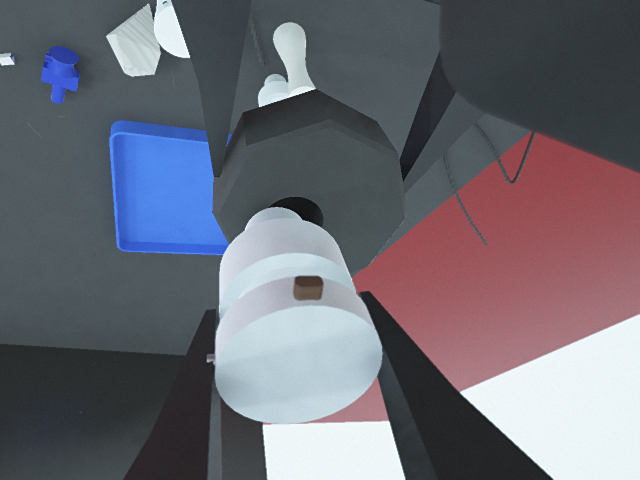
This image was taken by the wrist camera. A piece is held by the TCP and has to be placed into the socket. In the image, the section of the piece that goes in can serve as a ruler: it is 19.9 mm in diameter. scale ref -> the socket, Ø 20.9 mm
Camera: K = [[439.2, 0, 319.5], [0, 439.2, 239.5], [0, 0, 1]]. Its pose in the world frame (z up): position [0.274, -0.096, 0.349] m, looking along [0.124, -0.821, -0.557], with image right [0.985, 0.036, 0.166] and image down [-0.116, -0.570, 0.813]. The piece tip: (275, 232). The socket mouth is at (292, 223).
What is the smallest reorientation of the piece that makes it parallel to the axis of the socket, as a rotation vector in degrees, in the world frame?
[6, -1, 0]

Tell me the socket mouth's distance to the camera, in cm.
14.6 cm

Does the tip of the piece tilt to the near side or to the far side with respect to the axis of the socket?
far side

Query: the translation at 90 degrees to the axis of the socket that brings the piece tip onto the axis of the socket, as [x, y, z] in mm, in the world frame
[6.2, 0.6, -0.2]

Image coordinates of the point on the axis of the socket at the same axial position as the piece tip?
(293, 229)

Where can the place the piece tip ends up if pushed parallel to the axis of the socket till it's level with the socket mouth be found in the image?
(274, 227)

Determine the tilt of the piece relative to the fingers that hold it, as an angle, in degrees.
6

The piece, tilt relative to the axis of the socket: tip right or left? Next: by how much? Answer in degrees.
1° left

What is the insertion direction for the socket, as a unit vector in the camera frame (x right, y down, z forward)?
[-0.17, -0.61, 0.77]

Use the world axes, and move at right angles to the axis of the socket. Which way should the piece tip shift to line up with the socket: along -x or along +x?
+x

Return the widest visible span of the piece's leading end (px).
58

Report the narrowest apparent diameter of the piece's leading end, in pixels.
49
